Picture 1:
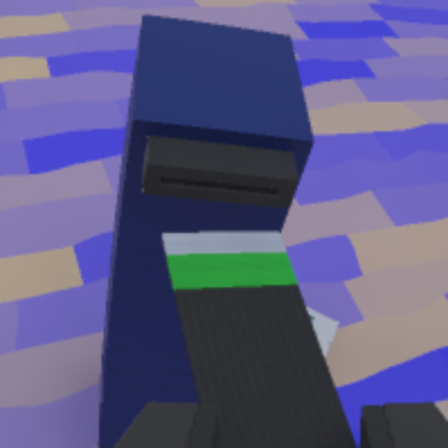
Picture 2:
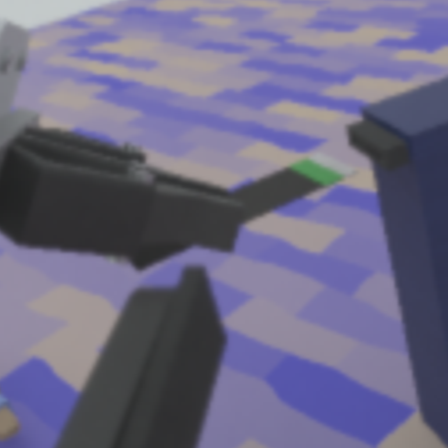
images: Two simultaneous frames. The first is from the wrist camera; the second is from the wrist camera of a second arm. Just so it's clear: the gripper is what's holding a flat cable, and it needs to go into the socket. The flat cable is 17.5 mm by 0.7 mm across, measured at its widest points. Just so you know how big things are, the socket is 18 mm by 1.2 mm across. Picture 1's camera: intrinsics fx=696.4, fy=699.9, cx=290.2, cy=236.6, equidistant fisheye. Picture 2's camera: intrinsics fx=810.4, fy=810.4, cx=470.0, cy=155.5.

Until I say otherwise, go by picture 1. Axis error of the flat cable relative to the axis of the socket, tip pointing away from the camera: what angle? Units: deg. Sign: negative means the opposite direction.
-1
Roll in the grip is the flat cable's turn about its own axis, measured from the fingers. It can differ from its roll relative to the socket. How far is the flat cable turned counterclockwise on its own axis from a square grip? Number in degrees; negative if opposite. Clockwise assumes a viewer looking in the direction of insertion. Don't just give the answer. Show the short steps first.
Across its tip, its midline runs from x=162, y=234 to x=278, y=233
Square in the fingers, that would run from x=162, y=246 to x=280, y=221
So it's rolled about 16° clockwise
Answer: -16
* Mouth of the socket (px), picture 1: x=220, y=187
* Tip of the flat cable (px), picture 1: x=221, y=233
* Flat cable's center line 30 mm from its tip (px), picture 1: x=276, y=419
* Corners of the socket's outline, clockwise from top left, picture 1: x=161, y=178, x=279, y=190, x=277, y=196, x=160, y=183
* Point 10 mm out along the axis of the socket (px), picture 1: x=223, y=236
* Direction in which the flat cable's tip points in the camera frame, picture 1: [-0.27, -0.72, 0.63]
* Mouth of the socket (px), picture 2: x=366, y=148
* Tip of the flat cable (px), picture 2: x=338, y=162
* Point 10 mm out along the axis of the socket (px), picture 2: x=332, y=160
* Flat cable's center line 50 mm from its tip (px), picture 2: x=157, y=241
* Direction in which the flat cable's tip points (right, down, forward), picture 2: [0.73, -0.36, 0.59]
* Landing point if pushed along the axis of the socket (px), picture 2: x=366, y=151
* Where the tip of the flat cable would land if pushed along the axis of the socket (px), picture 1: x=219, y=192
